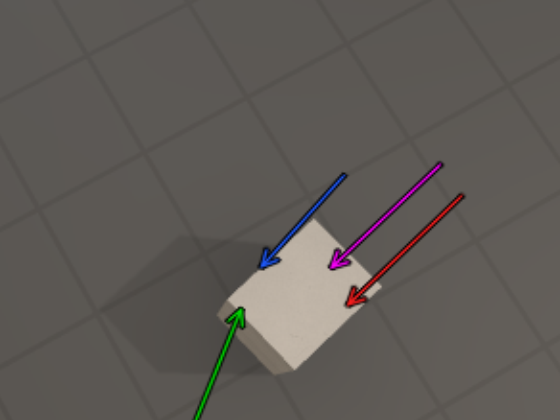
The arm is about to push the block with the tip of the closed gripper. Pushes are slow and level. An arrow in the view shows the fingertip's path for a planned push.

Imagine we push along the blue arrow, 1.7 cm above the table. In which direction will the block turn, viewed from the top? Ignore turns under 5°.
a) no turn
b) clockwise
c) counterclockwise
c
